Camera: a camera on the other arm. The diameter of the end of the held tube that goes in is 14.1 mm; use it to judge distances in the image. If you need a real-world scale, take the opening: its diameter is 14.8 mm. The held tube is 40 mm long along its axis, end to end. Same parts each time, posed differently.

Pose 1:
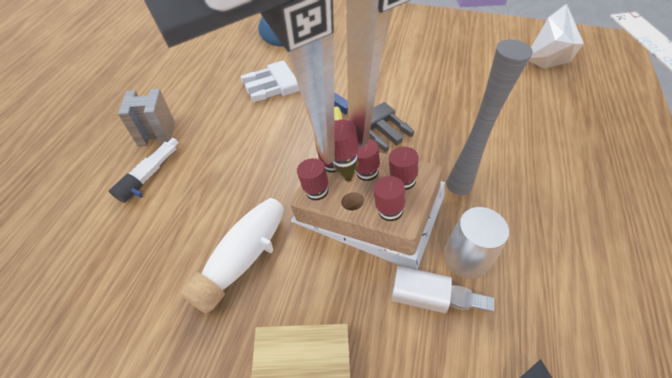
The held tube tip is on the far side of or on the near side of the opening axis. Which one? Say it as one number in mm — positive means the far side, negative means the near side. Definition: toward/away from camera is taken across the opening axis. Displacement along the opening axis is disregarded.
2.5
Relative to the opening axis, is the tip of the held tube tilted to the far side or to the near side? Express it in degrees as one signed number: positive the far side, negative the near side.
0
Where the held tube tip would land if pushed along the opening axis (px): (352, 198)
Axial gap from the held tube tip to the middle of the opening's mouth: 17.2 mm

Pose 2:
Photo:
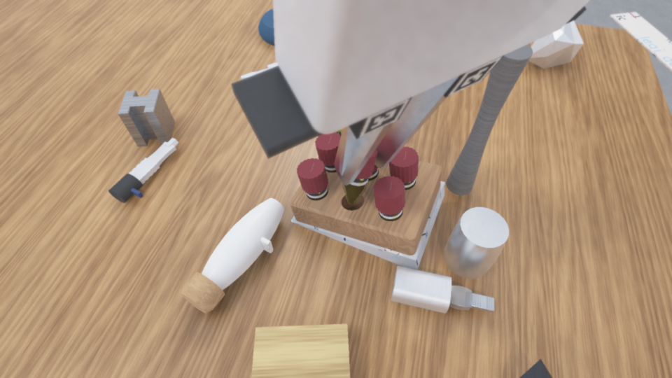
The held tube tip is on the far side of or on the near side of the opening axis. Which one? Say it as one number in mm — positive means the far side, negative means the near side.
-3.4
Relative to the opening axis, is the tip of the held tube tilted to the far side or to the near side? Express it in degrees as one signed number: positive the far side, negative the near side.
-8
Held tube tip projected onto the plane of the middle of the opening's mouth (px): (351, 205)
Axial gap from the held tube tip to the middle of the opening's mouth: 3.0 mm

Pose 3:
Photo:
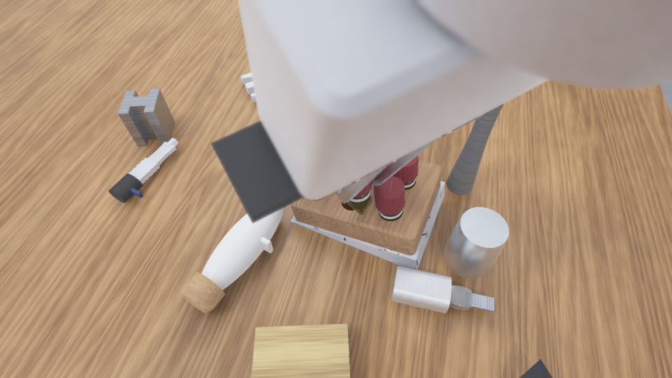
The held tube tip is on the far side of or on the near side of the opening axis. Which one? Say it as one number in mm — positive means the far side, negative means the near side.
-11.5
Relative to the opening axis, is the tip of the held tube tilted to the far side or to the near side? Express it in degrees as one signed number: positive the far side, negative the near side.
0
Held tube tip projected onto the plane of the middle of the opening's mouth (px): (361, 214)
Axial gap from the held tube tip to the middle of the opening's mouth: 1.9 mm

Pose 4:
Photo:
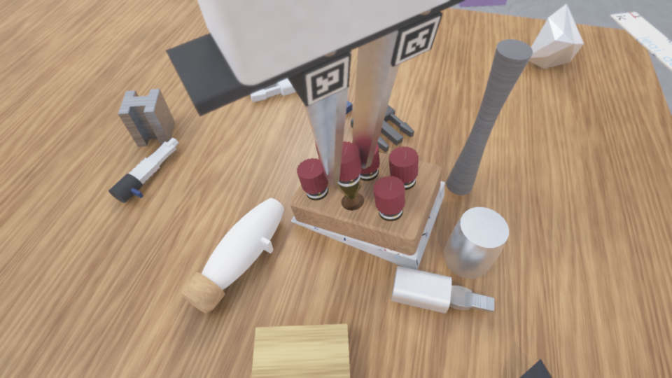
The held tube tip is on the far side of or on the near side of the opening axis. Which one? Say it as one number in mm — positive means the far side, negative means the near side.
0.0
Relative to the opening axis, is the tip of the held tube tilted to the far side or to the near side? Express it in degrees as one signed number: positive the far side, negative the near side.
0
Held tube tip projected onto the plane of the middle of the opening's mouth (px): (352, 201)
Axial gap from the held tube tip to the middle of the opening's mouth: 3.2 mm

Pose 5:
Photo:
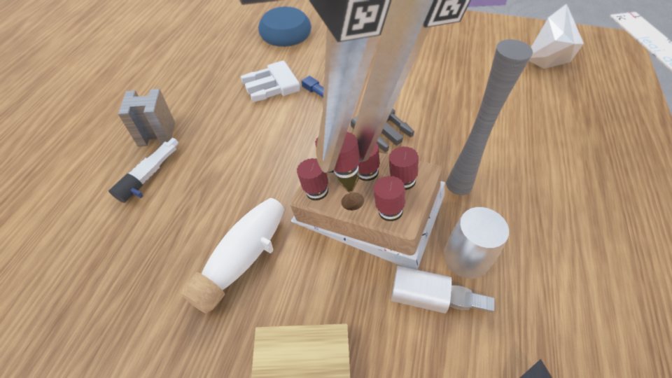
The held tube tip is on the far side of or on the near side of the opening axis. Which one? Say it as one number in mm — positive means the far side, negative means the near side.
0.0
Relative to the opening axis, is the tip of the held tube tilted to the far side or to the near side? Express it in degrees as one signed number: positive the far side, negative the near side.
0
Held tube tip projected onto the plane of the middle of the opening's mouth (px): (352, 201)
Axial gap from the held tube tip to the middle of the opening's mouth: 10.7 mm

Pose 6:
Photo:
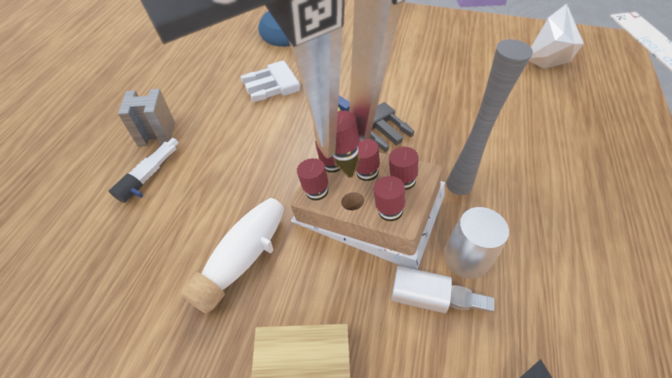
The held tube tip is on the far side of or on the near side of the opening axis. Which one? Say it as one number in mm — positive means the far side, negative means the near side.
-2.6
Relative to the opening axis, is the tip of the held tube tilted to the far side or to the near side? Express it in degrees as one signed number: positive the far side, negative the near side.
-2
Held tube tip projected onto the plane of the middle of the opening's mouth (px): (355, 203)
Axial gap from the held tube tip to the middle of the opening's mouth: 26.0 mm
